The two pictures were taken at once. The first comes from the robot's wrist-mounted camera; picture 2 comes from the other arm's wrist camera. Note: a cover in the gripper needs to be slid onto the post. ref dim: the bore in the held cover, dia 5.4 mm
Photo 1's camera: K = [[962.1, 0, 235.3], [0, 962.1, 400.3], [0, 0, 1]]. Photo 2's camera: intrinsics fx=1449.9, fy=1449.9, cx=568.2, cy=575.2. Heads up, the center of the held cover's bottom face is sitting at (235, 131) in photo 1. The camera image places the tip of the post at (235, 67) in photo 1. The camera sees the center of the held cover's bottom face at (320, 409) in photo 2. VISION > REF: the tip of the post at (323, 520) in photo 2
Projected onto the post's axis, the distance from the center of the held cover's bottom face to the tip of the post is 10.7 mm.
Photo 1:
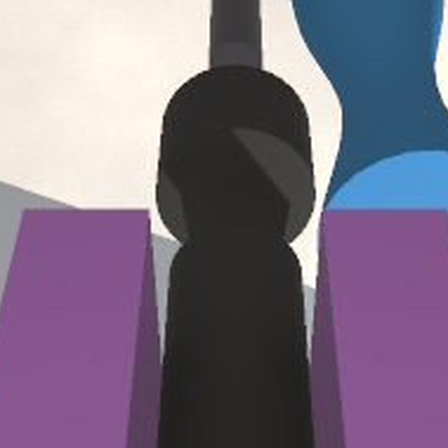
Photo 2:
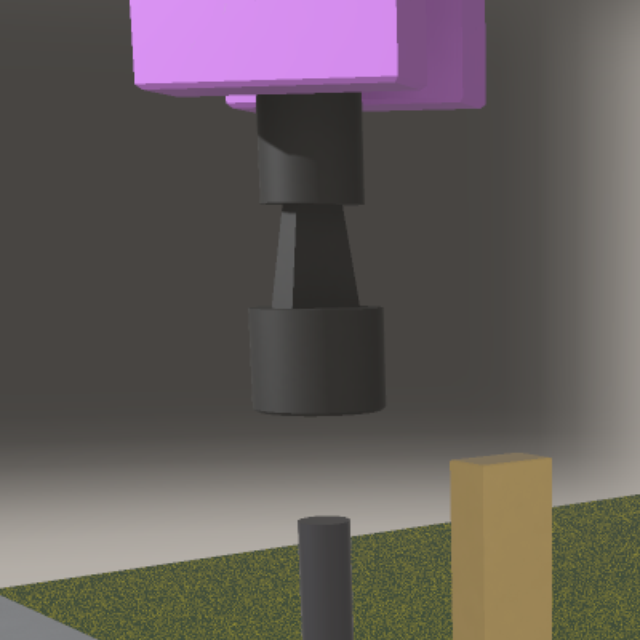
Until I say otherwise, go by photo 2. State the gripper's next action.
It's lined up and straight, so push it straight on.
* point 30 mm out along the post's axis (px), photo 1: (235, 280)
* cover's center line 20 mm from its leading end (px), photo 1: (235, 287)
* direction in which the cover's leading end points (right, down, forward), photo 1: [0.00, -0.74, 0.67]
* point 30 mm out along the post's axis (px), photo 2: (312, 200)
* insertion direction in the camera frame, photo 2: [0.00, 0.98, 0.22]
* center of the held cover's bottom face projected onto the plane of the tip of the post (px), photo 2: (323, 520)
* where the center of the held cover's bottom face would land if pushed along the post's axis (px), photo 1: (235, 67)
